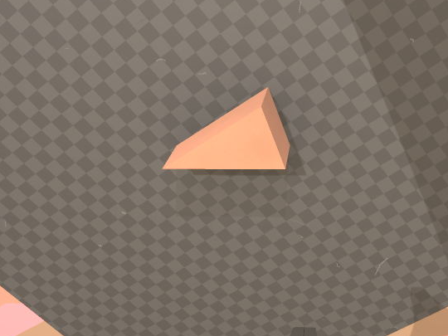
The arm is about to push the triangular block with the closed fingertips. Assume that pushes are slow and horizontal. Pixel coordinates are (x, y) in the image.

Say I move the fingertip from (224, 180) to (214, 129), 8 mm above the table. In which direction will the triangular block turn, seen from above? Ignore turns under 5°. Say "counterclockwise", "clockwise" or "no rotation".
clockwise

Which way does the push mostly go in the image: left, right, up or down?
up
